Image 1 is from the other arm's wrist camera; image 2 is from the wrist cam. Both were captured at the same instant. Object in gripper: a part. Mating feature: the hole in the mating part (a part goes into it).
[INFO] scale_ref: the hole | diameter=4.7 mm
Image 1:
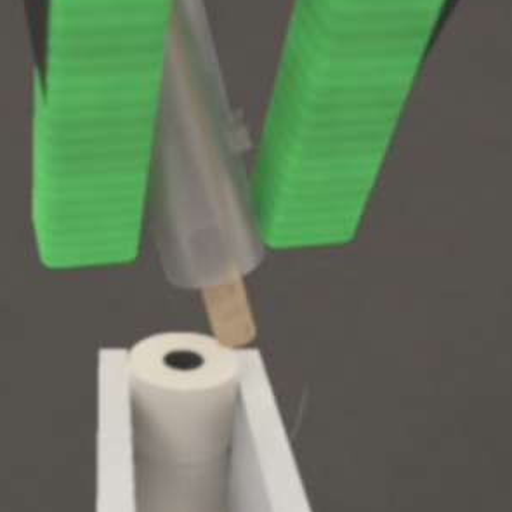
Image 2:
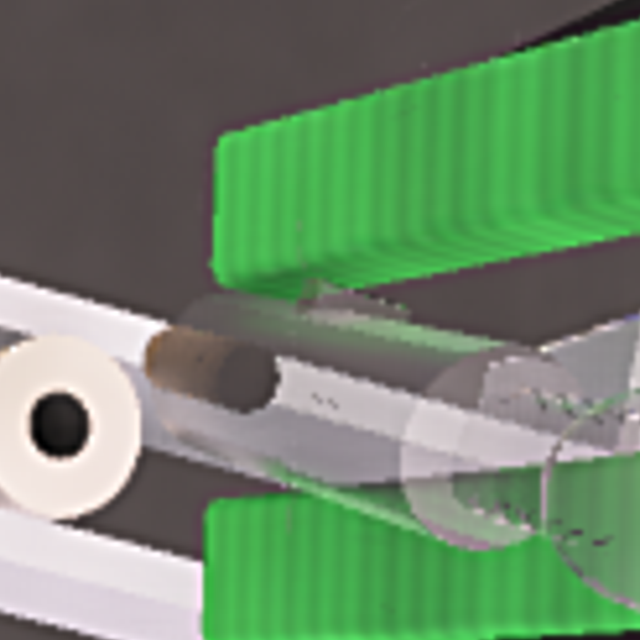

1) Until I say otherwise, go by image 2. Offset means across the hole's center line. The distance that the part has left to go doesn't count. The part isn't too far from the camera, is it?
Yes, it is.

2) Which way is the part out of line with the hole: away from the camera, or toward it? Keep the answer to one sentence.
It is out of line away from the camera.

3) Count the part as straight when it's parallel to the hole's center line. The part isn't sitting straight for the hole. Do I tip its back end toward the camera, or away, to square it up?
Away

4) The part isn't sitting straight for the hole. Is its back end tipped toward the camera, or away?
Toward

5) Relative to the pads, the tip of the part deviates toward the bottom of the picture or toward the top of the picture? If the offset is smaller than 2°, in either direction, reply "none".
Up

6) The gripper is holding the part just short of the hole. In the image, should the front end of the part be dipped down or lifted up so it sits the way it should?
down

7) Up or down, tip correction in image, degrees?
Down 14°
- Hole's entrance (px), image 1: (183, 360)
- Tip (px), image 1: (236, 337)
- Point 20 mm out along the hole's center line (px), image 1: (192, 186)
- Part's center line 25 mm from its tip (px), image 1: (170, 104)
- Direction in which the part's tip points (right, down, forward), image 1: [0.32, 0.83, 0.47]
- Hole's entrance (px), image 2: (59, 425)
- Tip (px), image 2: (170, 357)
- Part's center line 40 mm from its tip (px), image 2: (502, 450)
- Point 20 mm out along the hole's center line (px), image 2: (217, 372)
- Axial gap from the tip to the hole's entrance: 5.3 mm
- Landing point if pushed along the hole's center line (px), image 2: (130, 372)
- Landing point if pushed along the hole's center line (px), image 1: (232, 380)
